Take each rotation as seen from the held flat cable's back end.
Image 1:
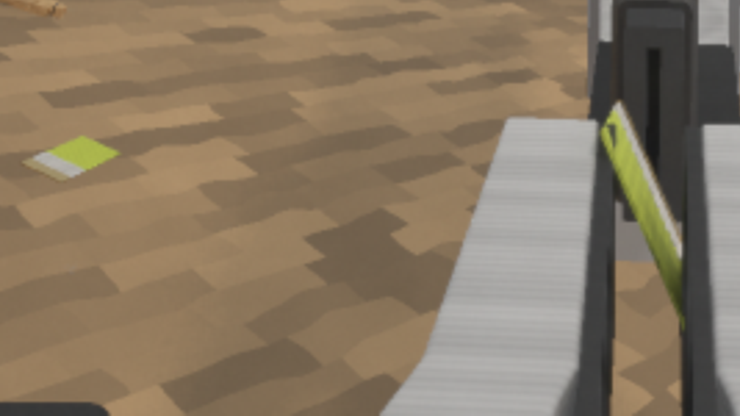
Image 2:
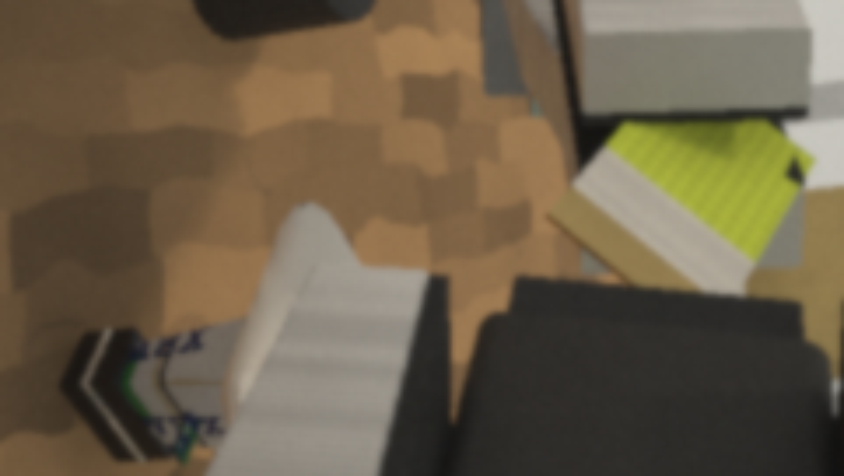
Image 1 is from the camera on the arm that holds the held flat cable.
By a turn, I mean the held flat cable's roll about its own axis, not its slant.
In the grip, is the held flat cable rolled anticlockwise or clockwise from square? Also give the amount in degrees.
26 deg anticlockwise
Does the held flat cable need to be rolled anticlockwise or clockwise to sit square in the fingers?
clockwise
